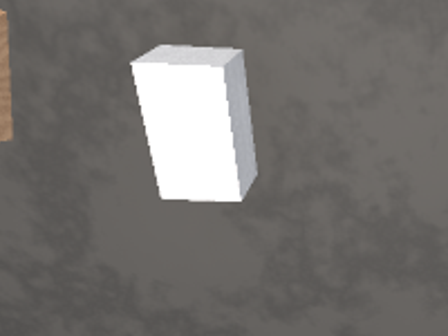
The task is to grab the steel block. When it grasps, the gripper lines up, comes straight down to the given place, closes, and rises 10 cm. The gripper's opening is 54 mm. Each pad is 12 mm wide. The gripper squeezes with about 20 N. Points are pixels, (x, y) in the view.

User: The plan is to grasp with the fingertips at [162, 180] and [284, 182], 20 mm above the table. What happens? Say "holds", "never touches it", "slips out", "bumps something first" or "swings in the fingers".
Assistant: holds
